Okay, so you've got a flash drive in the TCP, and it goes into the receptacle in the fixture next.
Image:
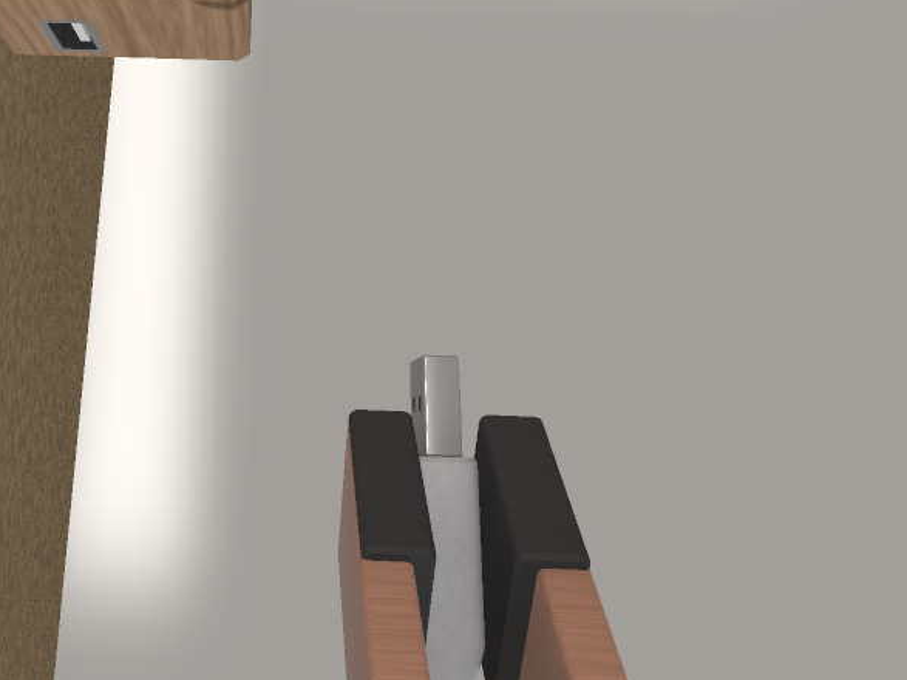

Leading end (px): (433, 358)
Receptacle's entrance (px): (73, 36)
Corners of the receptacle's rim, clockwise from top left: (46, 22), (84, 23), (98, 49), (63, 48)
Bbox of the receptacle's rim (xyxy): [46, 22, 98, 49]
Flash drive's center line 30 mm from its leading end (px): (441, 612)
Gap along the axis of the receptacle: 41.9 mm
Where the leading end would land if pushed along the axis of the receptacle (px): (432, 47)

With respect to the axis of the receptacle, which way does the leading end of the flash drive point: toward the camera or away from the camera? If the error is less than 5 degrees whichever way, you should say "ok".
ok

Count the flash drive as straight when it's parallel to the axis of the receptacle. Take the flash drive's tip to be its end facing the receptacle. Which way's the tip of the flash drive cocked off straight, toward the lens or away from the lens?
Away

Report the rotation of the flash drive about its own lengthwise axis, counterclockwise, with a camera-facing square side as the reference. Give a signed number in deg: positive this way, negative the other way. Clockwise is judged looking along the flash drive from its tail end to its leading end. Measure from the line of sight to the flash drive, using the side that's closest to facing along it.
-9
